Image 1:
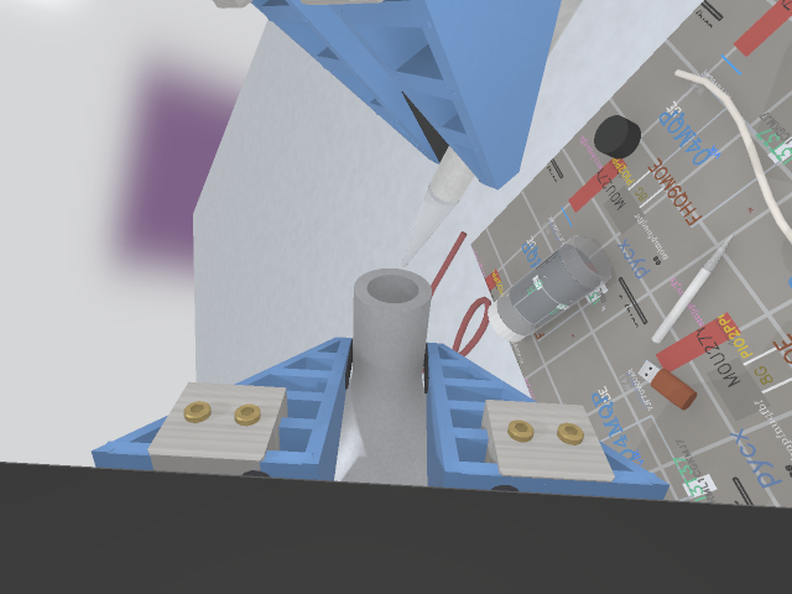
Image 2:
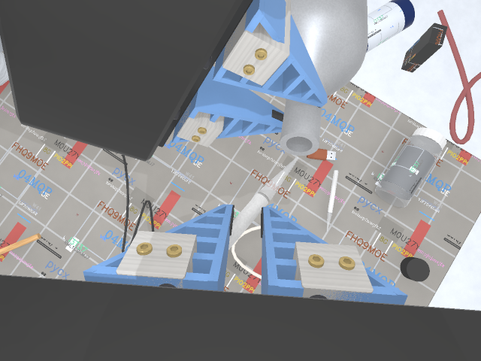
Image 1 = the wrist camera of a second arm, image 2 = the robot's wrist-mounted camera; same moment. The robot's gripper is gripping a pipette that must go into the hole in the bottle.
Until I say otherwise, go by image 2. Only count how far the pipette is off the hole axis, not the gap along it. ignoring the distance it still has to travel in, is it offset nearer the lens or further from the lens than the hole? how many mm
further from the lens, 2.3 mm

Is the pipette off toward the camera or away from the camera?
away from the camera

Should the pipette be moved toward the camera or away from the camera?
toward the camera

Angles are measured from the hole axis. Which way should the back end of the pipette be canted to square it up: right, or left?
It should be canted right.

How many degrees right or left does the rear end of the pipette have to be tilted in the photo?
29° right.

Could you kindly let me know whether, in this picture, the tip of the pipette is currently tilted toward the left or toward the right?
The tip is tilted toward the right.
